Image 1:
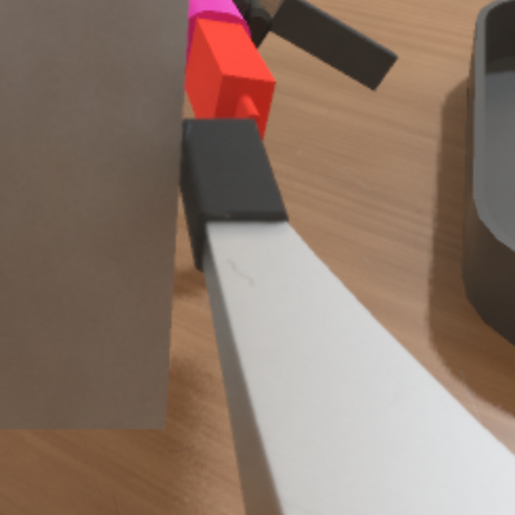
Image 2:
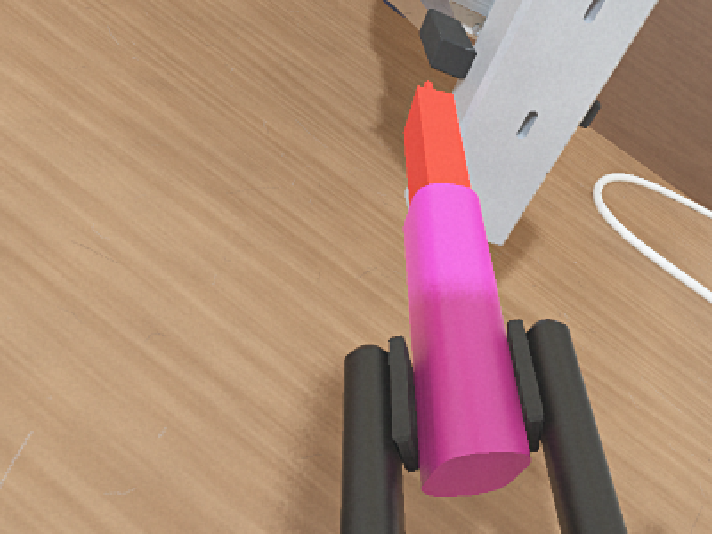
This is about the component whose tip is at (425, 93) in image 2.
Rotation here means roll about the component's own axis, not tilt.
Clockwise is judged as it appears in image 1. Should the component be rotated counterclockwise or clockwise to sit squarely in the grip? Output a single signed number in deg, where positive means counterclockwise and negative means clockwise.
-22
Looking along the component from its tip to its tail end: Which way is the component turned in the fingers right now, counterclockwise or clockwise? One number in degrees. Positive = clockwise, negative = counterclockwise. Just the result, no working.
-22
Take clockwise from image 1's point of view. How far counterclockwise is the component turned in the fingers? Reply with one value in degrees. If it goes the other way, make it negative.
22
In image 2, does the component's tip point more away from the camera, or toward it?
Away
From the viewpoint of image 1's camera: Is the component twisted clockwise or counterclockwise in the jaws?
Counterclockwise
